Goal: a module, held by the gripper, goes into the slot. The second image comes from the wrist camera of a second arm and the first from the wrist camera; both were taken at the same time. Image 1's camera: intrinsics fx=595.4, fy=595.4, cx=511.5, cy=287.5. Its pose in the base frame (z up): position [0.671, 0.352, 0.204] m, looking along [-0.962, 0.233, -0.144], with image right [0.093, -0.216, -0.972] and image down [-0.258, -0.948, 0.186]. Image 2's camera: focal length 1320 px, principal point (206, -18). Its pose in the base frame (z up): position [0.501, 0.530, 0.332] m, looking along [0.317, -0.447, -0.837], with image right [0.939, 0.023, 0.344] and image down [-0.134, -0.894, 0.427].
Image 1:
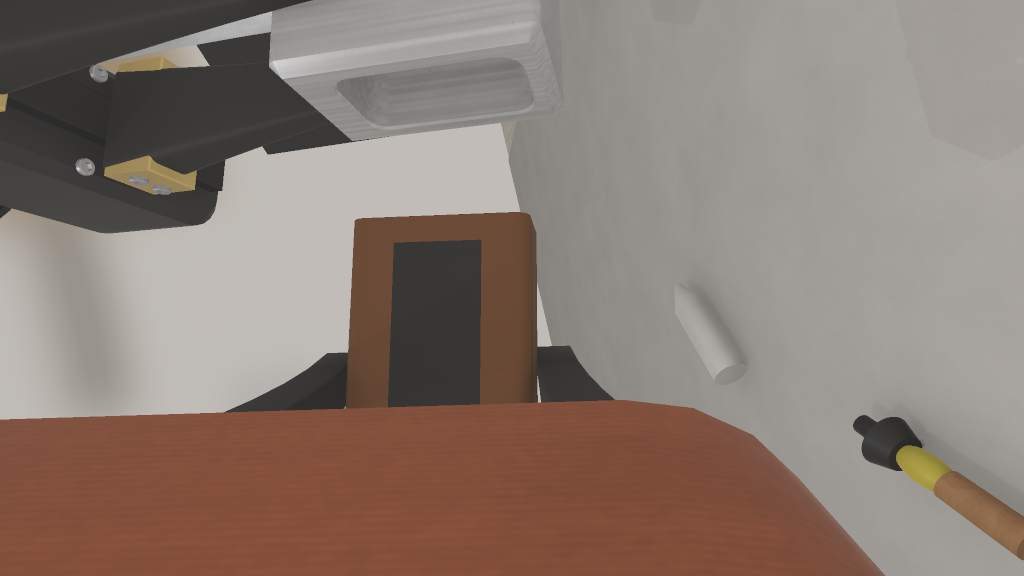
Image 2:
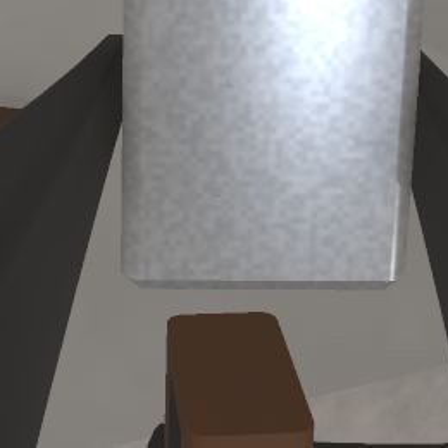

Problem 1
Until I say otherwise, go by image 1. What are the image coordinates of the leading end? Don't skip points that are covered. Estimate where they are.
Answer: (448, 228)
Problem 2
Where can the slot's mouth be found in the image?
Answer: (438, 97)
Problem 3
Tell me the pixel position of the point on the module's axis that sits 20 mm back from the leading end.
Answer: (446, 327)
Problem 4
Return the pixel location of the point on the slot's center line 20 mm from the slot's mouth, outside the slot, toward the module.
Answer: (438, 189)
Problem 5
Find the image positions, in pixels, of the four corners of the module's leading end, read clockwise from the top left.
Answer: (350, 218), (529, 211), (537, 236), (381, 241)
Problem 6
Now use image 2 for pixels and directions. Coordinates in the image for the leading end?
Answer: (235, 368)
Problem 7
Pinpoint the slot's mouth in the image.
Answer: (247, 196)
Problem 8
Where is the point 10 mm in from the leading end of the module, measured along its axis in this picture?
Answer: (233, 429)
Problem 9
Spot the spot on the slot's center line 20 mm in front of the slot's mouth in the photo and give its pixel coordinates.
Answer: (243, 325)
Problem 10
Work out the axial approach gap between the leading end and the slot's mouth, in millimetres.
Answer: 28.1
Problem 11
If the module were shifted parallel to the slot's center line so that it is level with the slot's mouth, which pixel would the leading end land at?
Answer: (241, 190)
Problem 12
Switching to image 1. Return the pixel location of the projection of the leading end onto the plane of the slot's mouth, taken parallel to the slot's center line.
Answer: (448, 98)
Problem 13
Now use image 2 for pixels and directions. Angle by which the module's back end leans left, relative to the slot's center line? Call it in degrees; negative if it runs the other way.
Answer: 0
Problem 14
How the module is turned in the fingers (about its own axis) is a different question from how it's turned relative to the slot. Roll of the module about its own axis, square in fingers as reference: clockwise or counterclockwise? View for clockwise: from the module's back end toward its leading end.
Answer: Counterclockwise
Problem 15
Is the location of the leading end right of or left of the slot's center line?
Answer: Left
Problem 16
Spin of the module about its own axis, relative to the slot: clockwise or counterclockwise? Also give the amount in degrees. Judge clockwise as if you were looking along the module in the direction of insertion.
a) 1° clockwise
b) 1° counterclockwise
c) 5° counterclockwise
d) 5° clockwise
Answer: d
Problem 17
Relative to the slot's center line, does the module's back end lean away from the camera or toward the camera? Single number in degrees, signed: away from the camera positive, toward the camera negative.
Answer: -1
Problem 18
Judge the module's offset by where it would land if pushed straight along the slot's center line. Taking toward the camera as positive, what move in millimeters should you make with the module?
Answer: 2.0 mm
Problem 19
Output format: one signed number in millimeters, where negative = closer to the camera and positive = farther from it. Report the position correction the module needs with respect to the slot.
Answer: -2.0
